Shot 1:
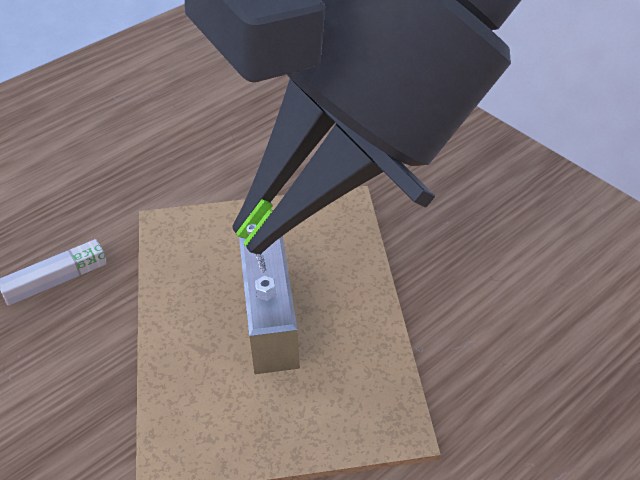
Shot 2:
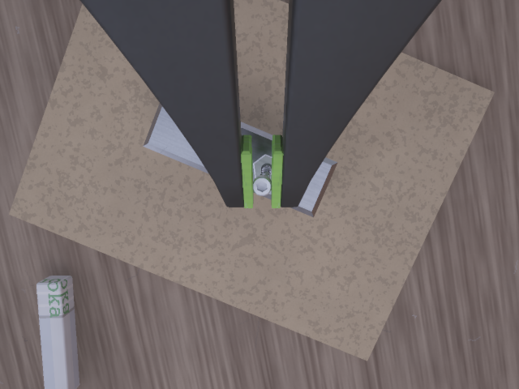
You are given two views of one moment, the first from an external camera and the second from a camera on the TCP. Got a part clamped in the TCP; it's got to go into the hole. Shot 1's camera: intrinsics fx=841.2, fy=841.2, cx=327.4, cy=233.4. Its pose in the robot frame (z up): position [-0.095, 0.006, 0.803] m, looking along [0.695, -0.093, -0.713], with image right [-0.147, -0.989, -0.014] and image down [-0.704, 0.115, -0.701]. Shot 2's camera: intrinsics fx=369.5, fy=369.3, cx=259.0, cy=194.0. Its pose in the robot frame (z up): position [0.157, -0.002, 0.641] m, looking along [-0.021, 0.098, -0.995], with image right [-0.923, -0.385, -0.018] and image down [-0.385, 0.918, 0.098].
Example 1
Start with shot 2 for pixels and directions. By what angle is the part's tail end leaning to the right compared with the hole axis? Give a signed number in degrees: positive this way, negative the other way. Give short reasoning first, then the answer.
Leading end at x=267, y=170
20 mm back along its center line: x=263, y=181
If it were straight, that would be at x=267, y=172
The difference has a component of 3.7 px to the left
At about 3.96 px/mm, that's 3.7 / 3.96 = 0.9 mm
Its tail end leans asin(0.9 / 20) = 3° that way, so its leading end points to the right
So: -3
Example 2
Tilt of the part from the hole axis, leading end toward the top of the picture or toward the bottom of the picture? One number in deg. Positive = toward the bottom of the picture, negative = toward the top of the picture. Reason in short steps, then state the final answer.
Leading end at x=267, y=170
20 mm back along its center line: x=263, y=181
If it were straight, that would be at x=267, y=172
The difference has a component of 8.3 px toward the bottom of the picture
At about 3.95 px/mm, that's 8.3 / 3.95 = 2.1 mm
Its tail end leans asin(2.1 / 20) = 6° that way, so its leading end points toward the top of the picture
So: -6
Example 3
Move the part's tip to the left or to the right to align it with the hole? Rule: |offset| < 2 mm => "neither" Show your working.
Leading end at x=267, y=170, hole at x=267, y=169
Gap along the axis ≈ 8.5 mm
Pushed straight in, it lands at x=267, y=169
Its miss has a component of 0.0 px to the left
Scale that way ≈ 3.04 px/mm
Offset = 0.0 / 3.04 = 0.0 mm
So: neither
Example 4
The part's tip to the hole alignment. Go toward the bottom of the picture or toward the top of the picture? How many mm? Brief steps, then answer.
Leading end at x=267, y=170, hole at x=267, y=169
Gap along the axis ≈ 8.5 mm
Pushed straight in, it lands at x=267, y=169
Its miss has a component of 0.0 px toward the bottom of the picture
Scale that way ≈ 3.04 px/mm
Offset = 0.0 / 3.04 = 0.0 mm
So: 0.0 mm
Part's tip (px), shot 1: x=263, y=270
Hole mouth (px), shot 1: x=265, y=283
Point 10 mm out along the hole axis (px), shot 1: x=263, y=268
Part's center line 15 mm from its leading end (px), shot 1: x=257, y=247
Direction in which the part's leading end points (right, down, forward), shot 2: [0.07, -0.20, 0.98]
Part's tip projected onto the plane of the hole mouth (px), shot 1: x=265, y=283
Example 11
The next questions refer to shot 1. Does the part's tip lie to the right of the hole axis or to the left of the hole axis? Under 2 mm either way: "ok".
ok
